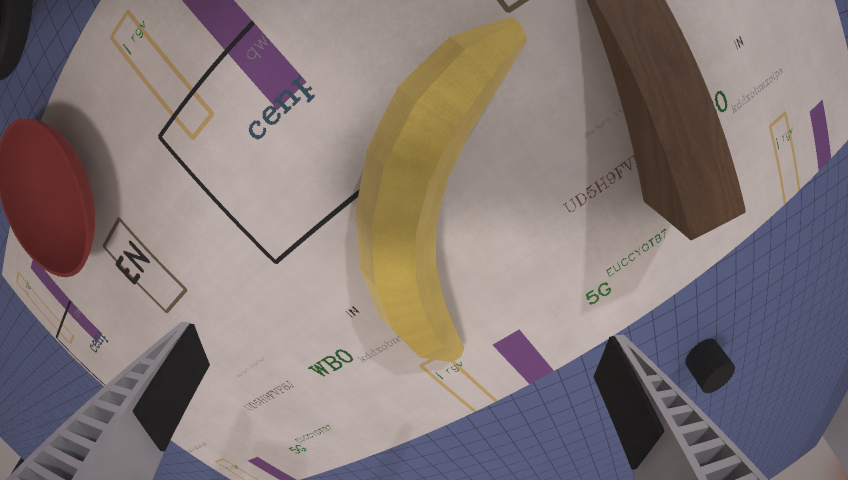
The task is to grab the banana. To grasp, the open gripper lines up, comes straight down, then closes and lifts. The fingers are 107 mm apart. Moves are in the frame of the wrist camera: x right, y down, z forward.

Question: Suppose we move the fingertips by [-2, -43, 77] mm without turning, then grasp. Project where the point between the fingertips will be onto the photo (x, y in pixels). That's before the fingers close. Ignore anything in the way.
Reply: [404, 209]

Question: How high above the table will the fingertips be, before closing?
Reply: 12 mm

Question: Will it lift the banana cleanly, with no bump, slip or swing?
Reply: Yes.
